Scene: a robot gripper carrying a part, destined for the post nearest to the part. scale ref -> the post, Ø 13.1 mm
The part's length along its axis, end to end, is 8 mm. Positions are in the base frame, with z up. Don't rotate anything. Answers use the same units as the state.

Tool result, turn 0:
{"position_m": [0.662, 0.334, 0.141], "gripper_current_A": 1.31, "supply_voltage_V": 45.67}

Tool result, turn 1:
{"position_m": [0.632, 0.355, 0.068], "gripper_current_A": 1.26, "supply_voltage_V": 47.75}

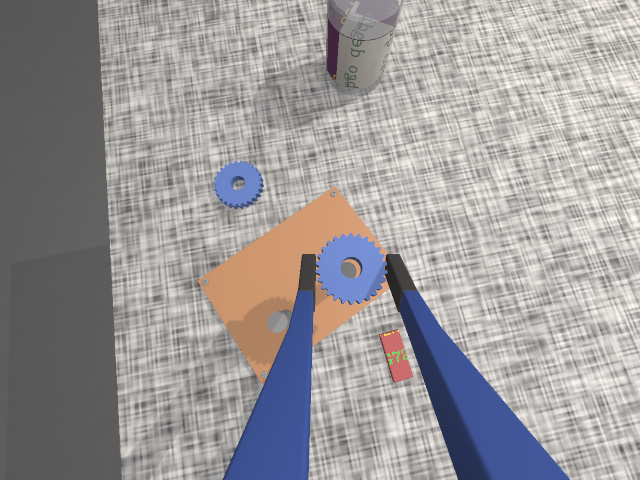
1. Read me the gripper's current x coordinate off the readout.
0.632 m

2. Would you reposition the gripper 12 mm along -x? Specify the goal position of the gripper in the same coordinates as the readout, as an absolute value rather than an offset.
[0.620, 0.355, 0.068]

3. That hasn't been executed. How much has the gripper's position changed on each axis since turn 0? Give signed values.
[-0.030, 0.021, -0.073]
